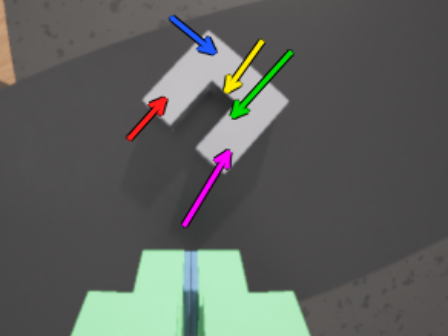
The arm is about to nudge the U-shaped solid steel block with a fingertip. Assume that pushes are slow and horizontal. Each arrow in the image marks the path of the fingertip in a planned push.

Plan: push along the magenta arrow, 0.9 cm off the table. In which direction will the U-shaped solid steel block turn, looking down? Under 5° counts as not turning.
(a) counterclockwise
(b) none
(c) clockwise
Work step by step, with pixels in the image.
The push goes from (184, 224) to (228, 152).
In the image, it goes mostly up.
The center of mass is at (217, 100).
The push's line passes right of the center of mass.
Pushing up, right of the center of mass, turns it counterclockwise.
Answer: a
